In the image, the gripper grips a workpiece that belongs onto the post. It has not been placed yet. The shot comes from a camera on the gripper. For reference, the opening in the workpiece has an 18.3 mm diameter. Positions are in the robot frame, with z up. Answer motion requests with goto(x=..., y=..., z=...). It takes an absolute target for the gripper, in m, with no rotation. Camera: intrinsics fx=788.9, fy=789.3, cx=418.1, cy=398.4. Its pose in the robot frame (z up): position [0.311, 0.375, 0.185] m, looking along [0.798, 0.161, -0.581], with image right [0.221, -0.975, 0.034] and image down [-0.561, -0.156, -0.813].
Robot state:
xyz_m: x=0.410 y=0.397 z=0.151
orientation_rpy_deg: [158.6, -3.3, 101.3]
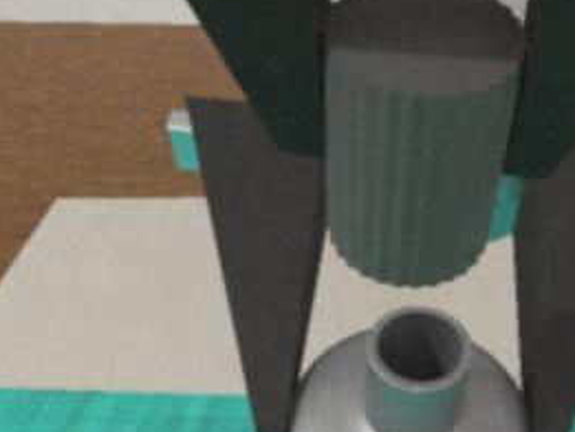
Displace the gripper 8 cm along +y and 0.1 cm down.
goto(x=0.410, y=0.477, z=0.150)
